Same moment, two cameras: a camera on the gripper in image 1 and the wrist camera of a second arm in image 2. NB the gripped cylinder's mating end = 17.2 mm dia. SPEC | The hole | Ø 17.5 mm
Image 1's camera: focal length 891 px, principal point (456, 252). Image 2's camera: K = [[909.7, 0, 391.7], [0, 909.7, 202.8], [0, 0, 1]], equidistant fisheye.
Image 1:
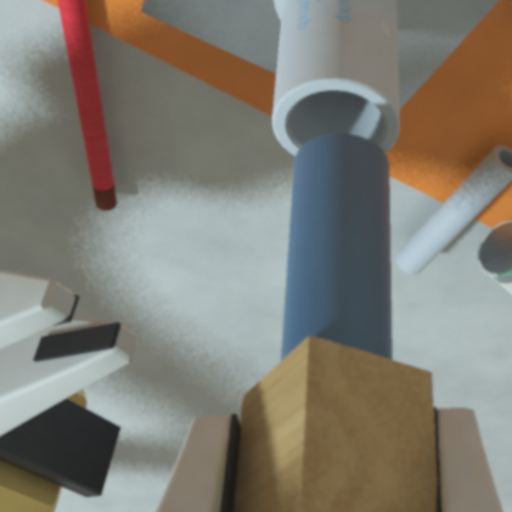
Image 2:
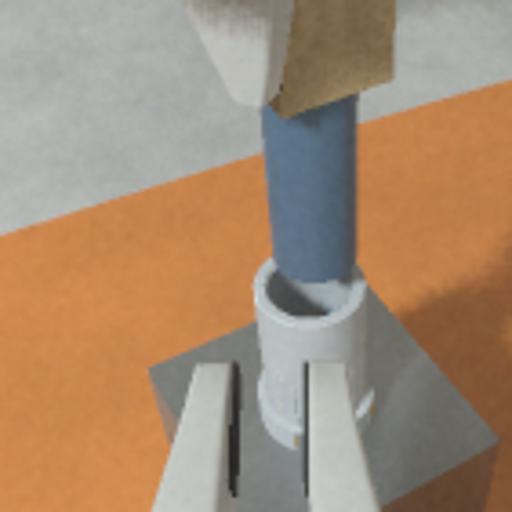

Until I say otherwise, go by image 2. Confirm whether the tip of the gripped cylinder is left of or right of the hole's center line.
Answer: Right
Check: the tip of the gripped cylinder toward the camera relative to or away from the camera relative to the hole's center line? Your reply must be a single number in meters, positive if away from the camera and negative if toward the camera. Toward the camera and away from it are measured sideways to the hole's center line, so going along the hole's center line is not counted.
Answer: +0.0005
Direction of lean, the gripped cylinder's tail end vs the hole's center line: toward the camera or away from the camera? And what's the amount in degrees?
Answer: 0 degrees
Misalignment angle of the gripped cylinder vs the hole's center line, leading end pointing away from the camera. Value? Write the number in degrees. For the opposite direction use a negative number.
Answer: 0
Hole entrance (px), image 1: (336, 127)
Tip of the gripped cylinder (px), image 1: (342, 159)
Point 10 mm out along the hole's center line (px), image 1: (335, 168)
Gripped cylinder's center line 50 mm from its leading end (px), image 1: (335, 410)
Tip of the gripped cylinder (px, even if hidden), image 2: (315, 258)
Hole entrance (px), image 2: (309, 283)
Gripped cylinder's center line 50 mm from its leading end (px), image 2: (307, 46)
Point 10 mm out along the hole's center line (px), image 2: (307, 249)
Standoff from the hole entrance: 0.0070 m
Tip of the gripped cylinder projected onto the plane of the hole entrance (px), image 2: (316, 281)
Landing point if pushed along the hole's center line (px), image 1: (343, 131)
